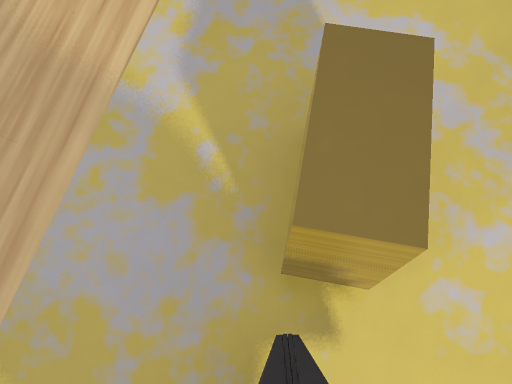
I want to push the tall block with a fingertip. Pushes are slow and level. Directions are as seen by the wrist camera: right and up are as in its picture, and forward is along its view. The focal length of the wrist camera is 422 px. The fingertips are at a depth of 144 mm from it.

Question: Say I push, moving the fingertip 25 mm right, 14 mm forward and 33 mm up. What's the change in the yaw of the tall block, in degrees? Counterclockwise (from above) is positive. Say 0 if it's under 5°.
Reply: 11
